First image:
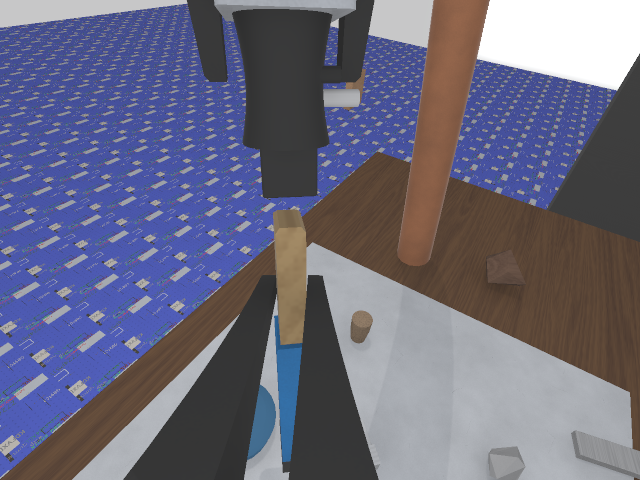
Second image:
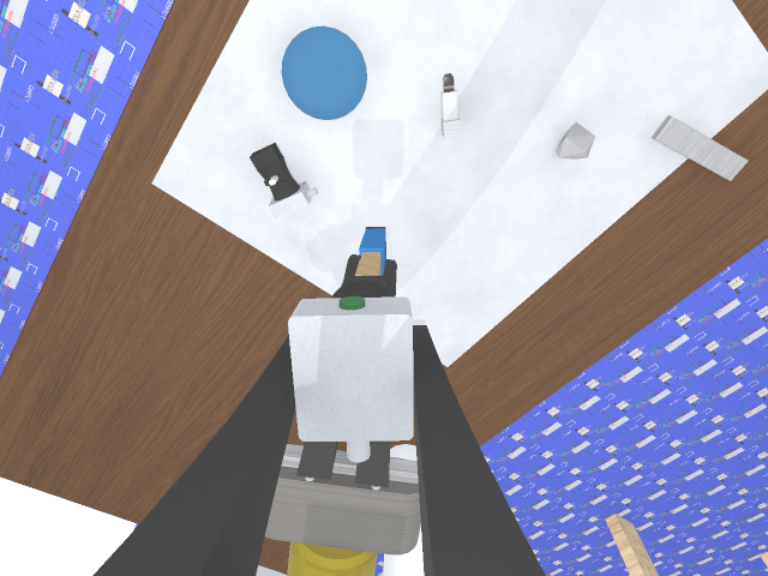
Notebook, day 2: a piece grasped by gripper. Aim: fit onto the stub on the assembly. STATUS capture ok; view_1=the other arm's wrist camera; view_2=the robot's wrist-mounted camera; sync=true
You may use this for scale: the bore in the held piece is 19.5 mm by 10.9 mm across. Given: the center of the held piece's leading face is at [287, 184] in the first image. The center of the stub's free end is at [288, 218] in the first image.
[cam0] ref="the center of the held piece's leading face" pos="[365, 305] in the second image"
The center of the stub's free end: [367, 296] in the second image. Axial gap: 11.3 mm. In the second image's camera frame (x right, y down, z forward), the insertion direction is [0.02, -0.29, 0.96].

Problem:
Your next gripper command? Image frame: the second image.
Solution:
It's lined up and straight, so slide it straight on.
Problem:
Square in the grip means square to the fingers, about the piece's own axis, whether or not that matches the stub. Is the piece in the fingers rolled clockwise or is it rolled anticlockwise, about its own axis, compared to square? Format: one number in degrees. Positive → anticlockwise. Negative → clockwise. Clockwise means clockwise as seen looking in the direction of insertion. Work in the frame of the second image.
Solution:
0
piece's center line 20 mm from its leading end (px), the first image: [285, 118]
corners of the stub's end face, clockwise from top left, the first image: [276, 210], [296, 209], [301, 227], [279, 228]
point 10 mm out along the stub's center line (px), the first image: [287, 188]
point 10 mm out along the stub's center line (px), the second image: [366, 304]
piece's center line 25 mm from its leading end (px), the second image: [361, 330]
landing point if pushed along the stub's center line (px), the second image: [367, 296]
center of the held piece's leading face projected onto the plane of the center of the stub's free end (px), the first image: [288, 218]
